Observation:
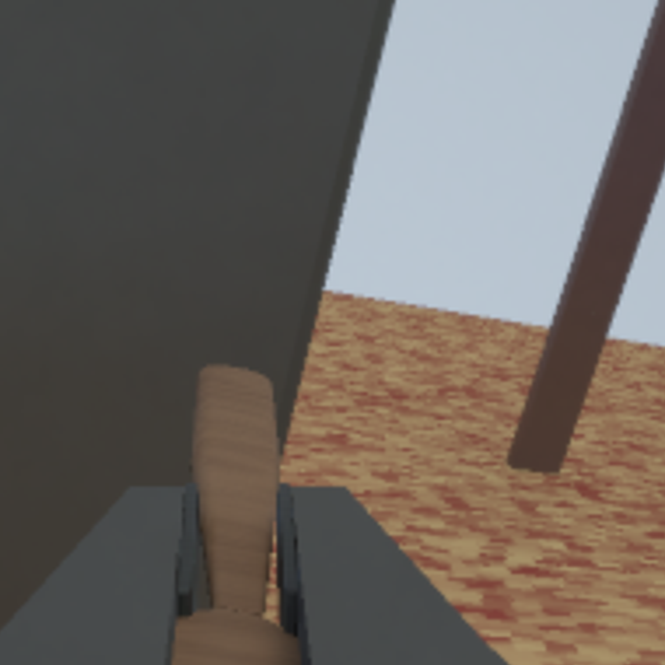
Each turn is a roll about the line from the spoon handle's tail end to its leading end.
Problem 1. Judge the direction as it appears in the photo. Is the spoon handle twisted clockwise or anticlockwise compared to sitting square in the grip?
Clockwise
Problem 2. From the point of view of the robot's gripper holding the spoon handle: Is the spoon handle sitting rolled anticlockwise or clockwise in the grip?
Clockwise
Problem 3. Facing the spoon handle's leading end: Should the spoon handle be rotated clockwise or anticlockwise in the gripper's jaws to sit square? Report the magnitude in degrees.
12° clockwise
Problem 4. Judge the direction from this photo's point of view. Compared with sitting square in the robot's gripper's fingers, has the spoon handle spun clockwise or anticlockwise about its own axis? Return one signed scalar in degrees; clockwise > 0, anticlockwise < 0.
+12
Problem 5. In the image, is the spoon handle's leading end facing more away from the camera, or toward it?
Away
